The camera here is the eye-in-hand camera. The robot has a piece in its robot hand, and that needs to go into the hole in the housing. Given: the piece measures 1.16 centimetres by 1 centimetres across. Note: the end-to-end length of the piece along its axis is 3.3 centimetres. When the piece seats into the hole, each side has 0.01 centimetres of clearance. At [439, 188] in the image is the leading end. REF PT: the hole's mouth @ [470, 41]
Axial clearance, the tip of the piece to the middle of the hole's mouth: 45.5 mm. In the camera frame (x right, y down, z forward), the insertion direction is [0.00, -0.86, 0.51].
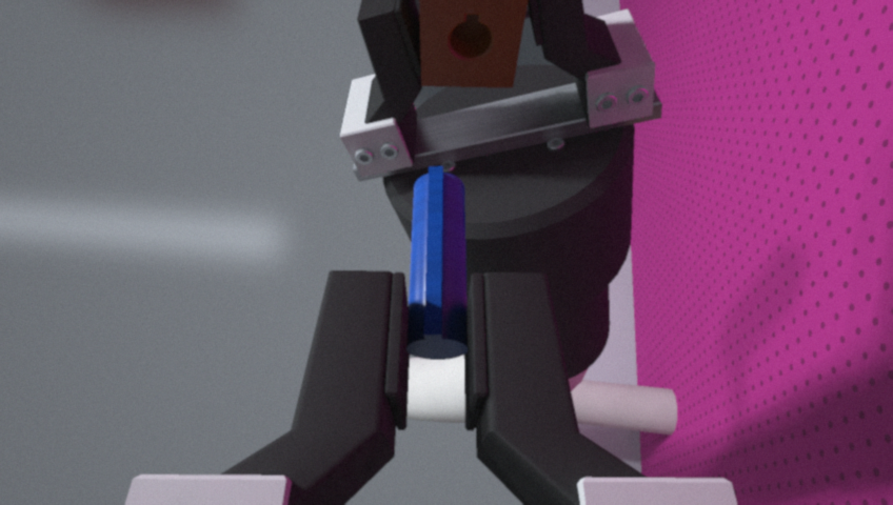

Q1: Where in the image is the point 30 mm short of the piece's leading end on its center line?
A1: [437, 331]
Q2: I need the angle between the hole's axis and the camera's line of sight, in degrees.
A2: 36°
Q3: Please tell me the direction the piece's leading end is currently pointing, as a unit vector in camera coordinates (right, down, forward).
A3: [0.00, -0.86, 0.51]
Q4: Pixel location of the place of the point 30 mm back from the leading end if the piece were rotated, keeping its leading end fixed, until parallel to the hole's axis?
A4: [437, 331]
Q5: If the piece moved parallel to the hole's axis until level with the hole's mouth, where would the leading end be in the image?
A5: [441, 41]
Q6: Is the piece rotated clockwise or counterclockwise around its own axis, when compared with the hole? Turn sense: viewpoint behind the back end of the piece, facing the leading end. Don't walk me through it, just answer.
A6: counterclockwise
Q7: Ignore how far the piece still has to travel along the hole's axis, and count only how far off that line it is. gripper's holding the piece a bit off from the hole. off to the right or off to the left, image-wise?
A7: to the left
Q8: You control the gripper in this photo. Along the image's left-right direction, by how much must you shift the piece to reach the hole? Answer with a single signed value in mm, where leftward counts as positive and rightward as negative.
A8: -7.1 mm
